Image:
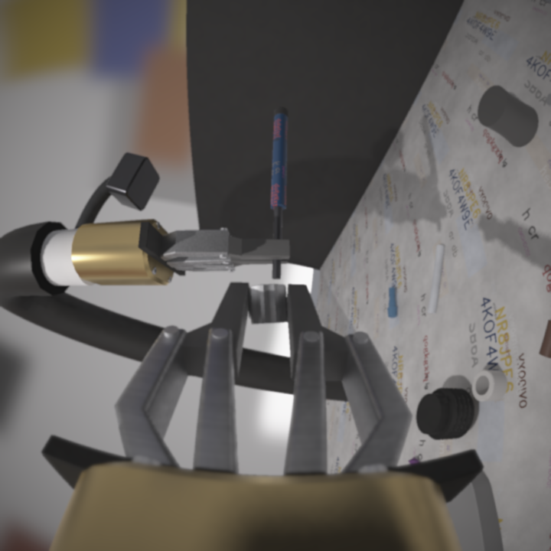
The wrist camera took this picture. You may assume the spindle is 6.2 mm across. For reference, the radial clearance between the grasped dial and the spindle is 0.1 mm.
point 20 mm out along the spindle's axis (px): x=275, y=307
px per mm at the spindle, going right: 1.4
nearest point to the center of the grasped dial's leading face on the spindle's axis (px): x=275, y=303
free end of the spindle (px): x=276, y=278
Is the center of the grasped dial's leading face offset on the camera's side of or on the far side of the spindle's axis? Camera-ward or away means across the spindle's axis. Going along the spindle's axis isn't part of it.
camera's side
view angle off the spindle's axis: 80°
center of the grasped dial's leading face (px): x=266, y=286
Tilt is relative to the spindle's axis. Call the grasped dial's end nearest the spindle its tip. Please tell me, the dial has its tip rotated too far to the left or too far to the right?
Too far to the left.
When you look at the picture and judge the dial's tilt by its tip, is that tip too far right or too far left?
The tip is too far left.
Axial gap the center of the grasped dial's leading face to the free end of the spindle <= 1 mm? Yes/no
no
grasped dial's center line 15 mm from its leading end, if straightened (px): x=265, y=322
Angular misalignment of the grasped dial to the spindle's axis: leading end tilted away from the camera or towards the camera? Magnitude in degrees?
0°
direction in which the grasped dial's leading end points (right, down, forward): [-0.06, -0.98, 0.18]
